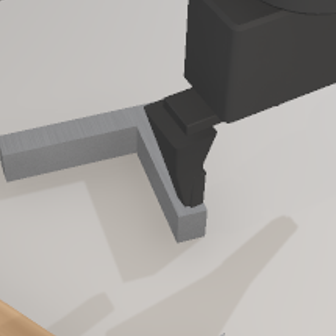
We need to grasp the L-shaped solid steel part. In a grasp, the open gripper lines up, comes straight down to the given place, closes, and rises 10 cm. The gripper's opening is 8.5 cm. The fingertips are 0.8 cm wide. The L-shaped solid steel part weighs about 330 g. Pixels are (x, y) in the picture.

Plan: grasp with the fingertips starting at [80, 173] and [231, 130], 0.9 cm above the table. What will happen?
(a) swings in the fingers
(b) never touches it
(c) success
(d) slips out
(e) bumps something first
c
